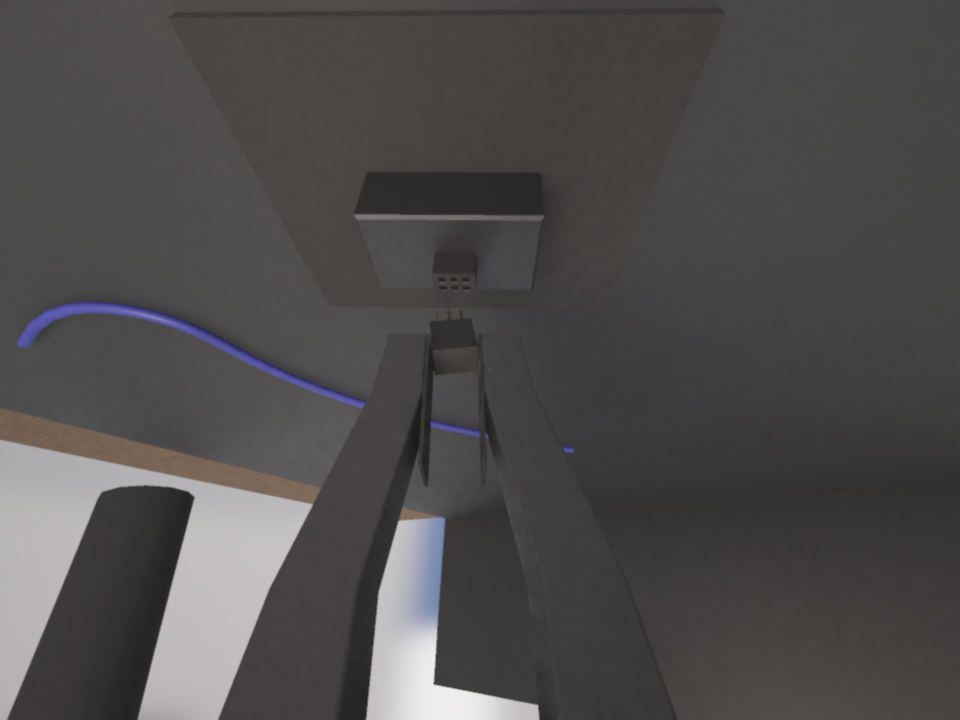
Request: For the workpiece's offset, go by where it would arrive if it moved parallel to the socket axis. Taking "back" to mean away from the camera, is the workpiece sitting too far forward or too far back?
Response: too far back
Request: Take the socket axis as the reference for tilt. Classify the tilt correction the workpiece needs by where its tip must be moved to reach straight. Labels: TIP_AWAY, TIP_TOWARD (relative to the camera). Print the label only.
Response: TIP_TOWARD
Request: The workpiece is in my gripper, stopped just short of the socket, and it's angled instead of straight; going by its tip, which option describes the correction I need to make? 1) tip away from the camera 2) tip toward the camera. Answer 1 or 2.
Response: 2
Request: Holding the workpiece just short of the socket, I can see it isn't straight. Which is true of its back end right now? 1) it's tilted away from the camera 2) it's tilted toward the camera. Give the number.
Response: 2
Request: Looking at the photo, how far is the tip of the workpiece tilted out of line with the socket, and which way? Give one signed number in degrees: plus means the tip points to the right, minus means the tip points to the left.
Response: -7.7°
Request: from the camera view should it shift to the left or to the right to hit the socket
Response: to the right
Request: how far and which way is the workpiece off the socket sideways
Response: 0.8 mm left
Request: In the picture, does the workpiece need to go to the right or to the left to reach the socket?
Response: It needs to go to the right.
